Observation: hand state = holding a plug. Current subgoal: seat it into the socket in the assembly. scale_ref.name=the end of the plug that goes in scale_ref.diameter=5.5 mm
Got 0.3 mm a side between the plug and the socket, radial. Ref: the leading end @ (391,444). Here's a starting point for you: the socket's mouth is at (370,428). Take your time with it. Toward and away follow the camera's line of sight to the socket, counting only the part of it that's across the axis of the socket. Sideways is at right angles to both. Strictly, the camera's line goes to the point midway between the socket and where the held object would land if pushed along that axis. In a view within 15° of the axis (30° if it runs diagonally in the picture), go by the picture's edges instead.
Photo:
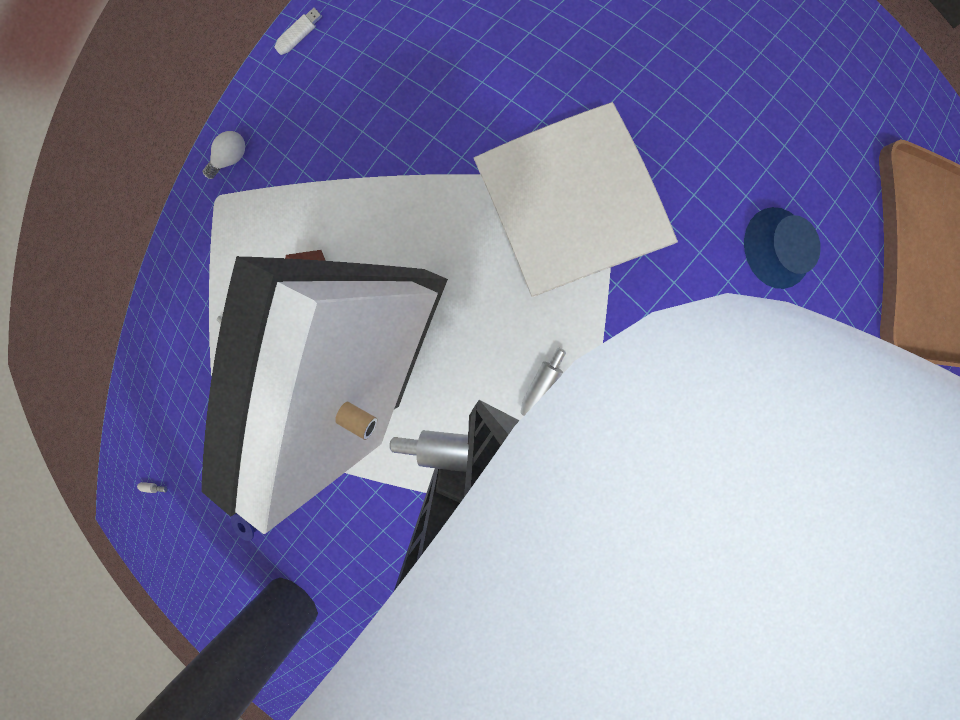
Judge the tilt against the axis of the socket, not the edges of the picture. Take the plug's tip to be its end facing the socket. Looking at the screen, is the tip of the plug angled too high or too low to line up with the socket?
Too low
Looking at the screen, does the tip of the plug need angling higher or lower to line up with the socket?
Higher
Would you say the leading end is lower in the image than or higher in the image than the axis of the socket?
lower
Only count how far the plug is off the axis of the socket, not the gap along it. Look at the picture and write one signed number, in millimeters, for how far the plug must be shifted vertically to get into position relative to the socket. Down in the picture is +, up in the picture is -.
-1.2 mm
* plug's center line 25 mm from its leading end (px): (462,452)
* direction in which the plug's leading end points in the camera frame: [-0.99, -0.07, 0.15]
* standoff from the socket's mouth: 9.0 mm
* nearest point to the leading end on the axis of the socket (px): (392,440)
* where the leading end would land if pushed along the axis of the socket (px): (369,432)
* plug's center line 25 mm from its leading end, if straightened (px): (455,478)
